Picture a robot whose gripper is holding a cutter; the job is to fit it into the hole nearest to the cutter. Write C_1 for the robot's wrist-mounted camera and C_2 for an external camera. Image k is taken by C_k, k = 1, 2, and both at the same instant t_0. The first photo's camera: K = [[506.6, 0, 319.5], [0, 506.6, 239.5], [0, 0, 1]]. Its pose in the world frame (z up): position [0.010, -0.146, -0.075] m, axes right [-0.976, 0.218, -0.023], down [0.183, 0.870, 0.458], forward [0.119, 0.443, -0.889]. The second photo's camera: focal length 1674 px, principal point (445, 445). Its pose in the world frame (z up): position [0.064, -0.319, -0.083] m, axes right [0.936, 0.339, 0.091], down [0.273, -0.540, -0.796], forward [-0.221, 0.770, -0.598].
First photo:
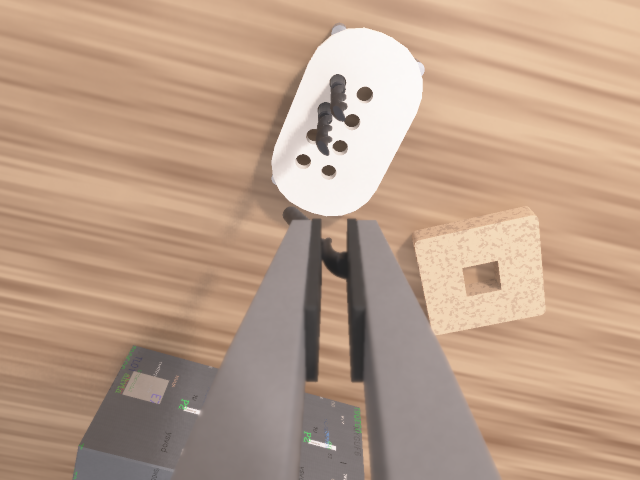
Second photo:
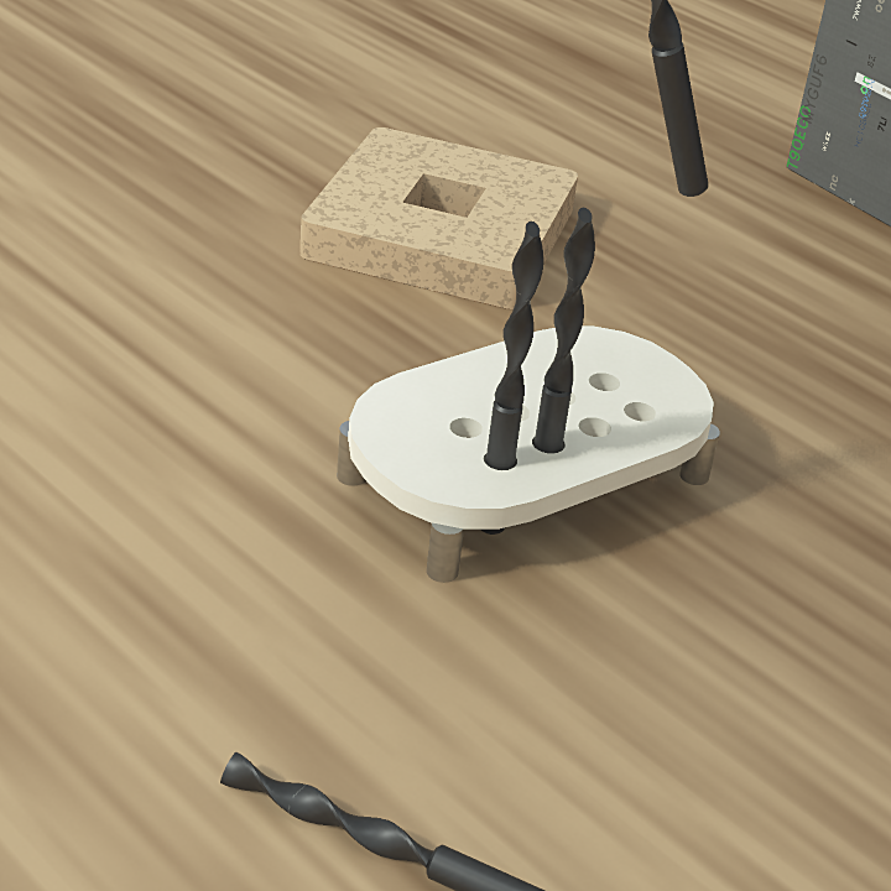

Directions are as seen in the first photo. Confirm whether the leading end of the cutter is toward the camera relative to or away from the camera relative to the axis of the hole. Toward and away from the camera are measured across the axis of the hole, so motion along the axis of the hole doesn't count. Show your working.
The first photo: leading end at (290, 214), hole at (303, 161)
The second photo: leading end at (693, 189), hole at (639, 411)
Let g be the gap along the axis, d the offset away from the first photo's camera, and s the offset to the right in the first photo
s ≈ -1.0 mm
In the first photo it looks 14.3 mm out along the axis: 0.32 g + 0.95 d + 0.01 s = 14.3
In the second photo it looks 34.0 mm out along the axis: 0.82 g + 0.49 d + 0.29 s = 34.0
Solving: g = 41.1 mm, d = 1.2 mm
=> Away
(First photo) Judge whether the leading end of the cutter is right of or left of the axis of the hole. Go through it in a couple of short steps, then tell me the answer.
Leading end at (290, 214), hole at (303, 161)
Gap along the axis ≈ 40.9 mm
Pushed straight in, it lands at (299, 164)
Its miss has a component of 2.9 px left
Scale that way ≈ 2.96 px/mm
Offset = 2.9 / 2.96 = 1.0 mm
=> Left
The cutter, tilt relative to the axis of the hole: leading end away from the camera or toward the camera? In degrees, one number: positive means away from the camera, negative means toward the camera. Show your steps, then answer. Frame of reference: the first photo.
Leading end at (290, 214)
50 mm back along its center line: (338, 262)
If it were straight, that would be at (270, 329)
The difference has a component of 68.2 px toward the camera
At about 4.77 px/mm, that's 68.2 / 4.77 = 14.3 mm
Its tail end leans asin(14.3 / 50) = 17° that way, so its leading end points away from the camera
=> 17
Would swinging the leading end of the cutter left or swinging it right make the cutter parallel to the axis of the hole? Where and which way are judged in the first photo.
Right
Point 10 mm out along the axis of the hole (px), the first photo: (301, 171)
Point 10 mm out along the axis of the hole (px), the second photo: (650, 361)
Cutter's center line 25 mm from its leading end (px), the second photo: (666, 42)
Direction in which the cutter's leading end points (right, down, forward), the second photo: [0.25, 0.72, 0.64]
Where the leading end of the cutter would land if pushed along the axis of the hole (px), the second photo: (649, 411)
